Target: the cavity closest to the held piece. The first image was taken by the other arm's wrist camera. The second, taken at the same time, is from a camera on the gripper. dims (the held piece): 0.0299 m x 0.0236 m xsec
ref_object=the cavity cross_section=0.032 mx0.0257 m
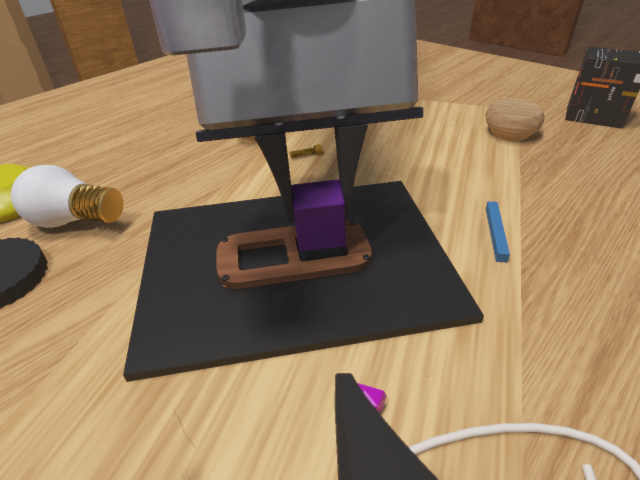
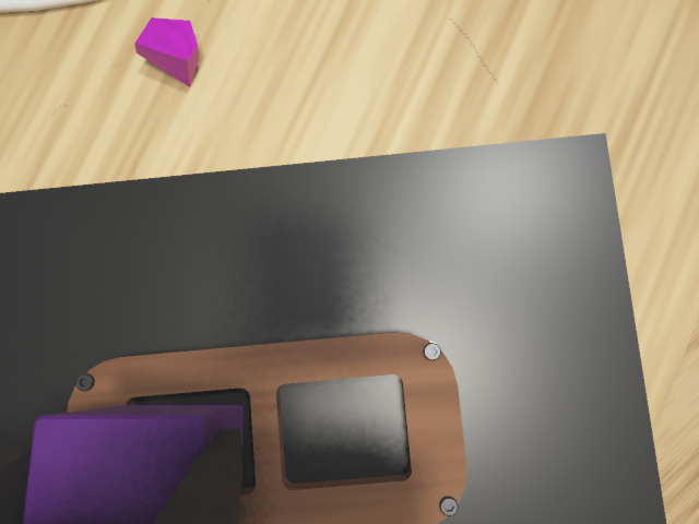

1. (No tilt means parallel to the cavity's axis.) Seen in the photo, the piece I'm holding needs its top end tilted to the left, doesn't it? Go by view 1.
No
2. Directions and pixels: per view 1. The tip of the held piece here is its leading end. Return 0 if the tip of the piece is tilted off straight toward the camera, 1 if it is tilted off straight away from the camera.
1
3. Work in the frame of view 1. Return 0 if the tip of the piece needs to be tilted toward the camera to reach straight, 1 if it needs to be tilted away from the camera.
0
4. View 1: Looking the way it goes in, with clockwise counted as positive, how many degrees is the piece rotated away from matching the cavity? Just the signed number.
+5
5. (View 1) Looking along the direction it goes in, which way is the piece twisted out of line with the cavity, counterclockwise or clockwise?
It's twisted 5° clockwise out of line.
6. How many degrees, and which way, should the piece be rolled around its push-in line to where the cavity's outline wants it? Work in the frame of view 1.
5° counterclockwise.
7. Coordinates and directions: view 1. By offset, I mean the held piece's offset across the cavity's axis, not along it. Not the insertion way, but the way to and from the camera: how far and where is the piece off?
1.0 mm too far from the camera
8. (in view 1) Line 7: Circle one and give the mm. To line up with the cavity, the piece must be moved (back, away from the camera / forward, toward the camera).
Forward, toward the camera, 1.0 mm
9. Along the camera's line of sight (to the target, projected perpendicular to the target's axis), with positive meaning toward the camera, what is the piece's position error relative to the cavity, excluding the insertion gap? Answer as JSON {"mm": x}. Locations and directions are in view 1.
{"mm": -1.0}
